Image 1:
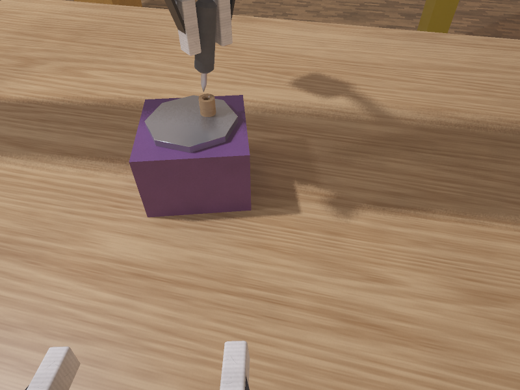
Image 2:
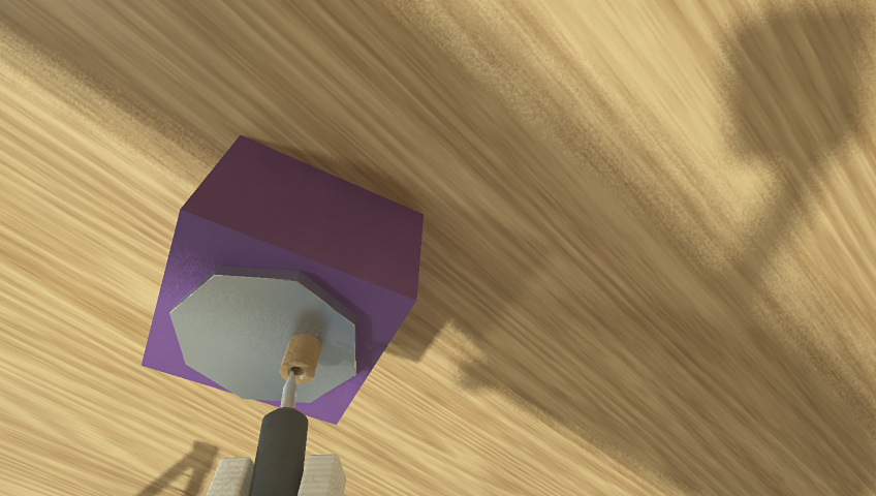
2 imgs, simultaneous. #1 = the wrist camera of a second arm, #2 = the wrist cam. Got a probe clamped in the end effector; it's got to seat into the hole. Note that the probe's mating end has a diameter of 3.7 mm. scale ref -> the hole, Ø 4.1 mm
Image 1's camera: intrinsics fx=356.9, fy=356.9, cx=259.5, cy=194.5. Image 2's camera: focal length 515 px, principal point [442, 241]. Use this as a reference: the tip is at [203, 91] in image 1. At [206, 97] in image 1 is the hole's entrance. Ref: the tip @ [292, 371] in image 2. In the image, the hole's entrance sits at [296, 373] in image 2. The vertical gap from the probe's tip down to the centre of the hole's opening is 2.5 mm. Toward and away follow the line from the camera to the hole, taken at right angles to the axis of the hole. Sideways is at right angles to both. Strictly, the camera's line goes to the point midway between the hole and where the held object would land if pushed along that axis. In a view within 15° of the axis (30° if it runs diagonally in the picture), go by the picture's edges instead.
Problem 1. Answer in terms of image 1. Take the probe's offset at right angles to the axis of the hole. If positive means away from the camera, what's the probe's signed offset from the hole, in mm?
+3.2 mm
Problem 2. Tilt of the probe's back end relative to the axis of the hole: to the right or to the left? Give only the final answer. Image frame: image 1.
right
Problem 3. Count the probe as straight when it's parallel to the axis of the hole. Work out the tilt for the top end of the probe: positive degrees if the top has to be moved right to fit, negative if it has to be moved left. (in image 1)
-7.8°
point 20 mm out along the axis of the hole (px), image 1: [203, 67]
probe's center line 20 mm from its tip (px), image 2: [283, 435]
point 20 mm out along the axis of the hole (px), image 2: [278, 433]
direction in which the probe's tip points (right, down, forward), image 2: [-0.11, -0.62, 0.77]
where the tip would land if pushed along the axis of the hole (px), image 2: [294, 365]
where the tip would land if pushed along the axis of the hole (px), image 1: [204, 95]
